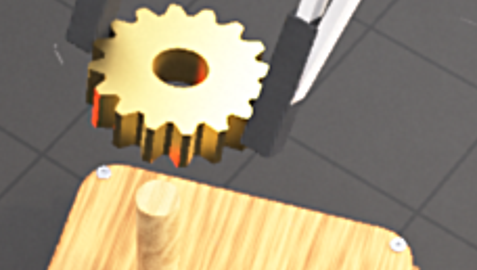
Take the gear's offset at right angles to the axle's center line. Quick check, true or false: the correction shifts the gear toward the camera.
False

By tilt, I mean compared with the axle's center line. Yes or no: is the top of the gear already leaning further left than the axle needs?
no

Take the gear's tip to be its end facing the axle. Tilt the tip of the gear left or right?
Right

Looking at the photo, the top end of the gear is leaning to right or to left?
right

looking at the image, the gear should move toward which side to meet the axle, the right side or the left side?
the left side

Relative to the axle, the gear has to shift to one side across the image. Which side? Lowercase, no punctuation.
left

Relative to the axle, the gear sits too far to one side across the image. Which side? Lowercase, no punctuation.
right

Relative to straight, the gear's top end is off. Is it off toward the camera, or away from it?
away

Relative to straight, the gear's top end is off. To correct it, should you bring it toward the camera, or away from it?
toward

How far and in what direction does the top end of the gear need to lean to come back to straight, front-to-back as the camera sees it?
7° toward the camera
